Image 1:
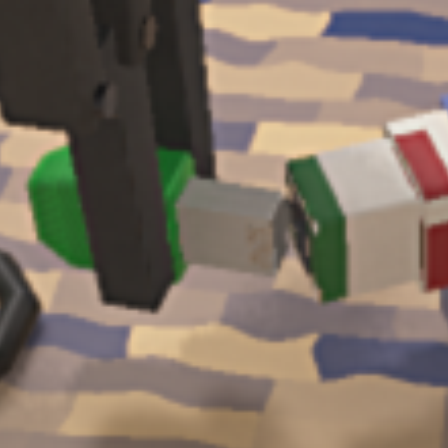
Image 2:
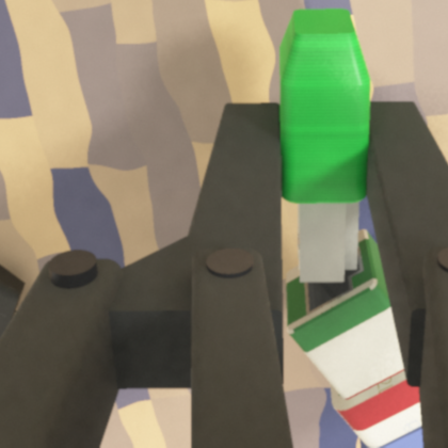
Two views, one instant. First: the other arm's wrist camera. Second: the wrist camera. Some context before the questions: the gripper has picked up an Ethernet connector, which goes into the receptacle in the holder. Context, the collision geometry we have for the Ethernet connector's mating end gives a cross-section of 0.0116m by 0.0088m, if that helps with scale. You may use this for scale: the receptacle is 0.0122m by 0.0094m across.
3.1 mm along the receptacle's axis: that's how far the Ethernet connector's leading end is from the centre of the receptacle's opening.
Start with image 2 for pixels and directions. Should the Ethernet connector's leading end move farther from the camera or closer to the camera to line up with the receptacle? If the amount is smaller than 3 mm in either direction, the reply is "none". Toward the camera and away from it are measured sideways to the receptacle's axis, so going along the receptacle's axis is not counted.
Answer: none

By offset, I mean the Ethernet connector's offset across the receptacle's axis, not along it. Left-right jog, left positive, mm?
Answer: 0.6 mm

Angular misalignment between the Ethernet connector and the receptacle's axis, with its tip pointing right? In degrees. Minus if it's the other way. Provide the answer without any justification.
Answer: -32

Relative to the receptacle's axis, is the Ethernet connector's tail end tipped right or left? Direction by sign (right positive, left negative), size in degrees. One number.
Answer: +32

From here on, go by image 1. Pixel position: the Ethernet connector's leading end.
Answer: x=280, y=234

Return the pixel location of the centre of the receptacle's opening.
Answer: x=301, y=232

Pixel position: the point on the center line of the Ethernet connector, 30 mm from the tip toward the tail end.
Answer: x=93, y=205

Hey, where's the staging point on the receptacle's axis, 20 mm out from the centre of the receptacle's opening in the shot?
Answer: x=171, y=263

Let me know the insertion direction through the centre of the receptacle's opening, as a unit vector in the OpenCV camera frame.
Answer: [0.96, -0.23, 0.13]

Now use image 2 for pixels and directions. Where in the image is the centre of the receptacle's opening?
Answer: x=327, y=277

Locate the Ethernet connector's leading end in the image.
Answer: x=319, y=262

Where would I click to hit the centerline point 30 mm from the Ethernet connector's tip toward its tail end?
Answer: x=322, y=80

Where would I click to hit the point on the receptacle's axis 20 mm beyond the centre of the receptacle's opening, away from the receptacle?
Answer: x=254, y=185

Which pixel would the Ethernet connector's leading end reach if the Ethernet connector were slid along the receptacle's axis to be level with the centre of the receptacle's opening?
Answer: x=330, y=275

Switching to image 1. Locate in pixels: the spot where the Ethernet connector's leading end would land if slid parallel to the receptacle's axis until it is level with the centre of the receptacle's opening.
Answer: x=300, y=229

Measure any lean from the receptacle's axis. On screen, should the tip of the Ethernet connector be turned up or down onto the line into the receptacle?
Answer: up

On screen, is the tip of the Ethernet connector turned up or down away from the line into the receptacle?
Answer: down
